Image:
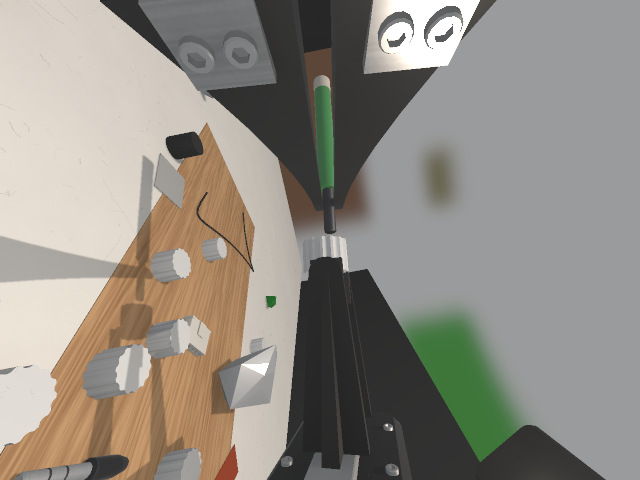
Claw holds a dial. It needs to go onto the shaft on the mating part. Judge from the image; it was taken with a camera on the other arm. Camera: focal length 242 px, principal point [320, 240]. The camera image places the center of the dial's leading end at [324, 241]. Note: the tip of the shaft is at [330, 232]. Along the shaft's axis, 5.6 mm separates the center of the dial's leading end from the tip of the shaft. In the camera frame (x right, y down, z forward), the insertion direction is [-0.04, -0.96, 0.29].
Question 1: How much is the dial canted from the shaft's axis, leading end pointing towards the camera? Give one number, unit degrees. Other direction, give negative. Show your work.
If it were straight, the dial would be seen about 74° from end-on
It's seen about 75° from end-on
Its back end leans 75 - 74 = 1° farther from the camera, so its leading end points closer to the camera
Final answer: 1

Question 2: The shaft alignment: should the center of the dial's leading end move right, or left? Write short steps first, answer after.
Leading end at [324, 241], shaft at [330, 232]
Gap along the axis ≈ 5.6 mm
Pushed straight on, it lands at [323, 232]
Its miss has a component of 6.5 px left
Scale that way ≈ 1.7 px/mm
Offset = 6.5 / 1.7 = 3.8 mm
Final answer: right

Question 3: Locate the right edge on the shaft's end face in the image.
[335, 232]

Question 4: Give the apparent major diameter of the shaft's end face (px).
10 px

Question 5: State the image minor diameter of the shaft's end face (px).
3 px

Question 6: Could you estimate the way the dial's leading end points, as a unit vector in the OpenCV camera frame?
[-0.05, -0.96, 0.26]

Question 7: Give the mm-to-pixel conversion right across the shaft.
1.7

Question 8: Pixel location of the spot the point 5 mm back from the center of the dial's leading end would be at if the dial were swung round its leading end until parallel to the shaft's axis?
[324, 250]

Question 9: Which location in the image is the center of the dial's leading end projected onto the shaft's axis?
[330, 241]
